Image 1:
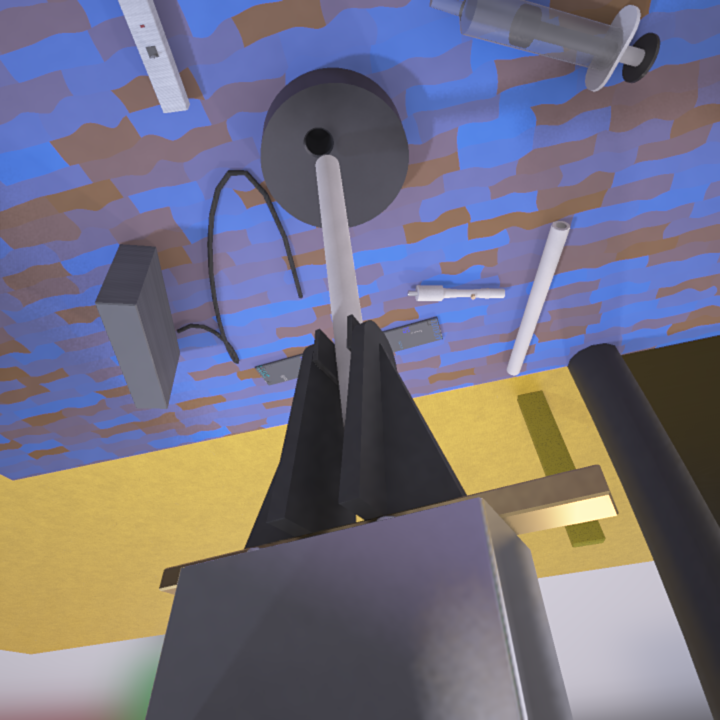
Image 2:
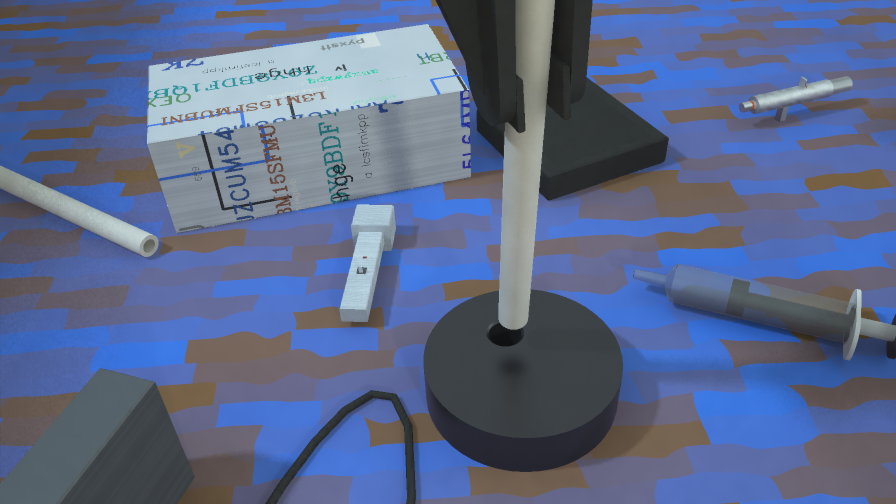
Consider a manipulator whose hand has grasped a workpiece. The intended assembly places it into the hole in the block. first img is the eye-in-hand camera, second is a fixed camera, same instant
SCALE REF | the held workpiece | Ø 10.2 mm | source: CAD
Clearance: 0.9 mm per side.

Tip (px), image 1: (327, 165)
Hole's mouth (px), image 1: (318, 143)
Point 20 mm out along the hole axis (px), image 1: (320, 164)
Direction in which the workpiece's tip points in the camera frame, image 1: [-0.12, -0.85, 0.51]
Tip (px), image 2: (513, 317)
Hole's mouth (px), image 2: (505, 332)
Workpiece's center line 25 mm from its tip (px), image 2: (515, 271)
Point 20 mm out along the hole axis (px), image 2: (505, 291)
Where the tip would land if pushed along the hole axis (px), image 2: (512, 342)
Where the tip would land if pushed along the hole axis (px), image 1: (326, 152)
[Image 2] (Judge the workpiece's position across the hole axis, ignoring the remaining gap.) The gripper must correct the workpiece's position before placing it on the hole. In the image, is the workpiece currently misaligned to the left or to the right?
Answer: To the right
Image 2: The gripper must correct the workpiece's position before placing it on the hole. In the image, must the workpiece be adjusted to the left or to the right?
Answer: To the left
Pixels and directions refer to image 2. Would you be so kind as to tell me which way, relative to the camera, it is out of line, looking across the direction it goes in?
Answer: Toward the camera
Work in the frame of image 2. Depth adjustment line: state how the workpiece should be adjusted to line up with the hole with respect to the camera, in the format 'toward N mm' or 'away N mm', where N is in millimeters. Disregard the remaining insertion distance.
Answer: away 4.6 mm
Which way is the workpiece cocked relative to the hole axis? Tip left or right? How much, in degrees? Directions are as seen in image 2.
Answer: 1.1° left
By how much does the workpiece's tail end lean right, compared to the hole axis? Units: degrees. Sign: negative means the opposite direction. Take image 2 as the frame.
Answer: 1.1
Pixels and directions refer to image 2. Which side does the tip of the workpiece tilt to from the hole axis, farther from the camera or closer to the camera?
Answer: Farther
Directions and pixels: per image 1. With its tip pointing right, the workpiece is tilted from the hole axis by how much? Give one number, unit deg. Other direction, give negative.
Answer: -1.9
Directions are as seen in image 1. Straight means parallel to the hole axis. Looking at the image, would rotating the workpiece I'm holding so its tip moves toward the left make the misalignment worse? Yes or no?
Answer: Yes
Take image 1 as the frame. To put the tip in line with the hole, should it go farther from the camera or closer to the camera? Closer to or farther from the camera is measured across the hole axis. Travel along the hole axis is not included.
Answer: Closer
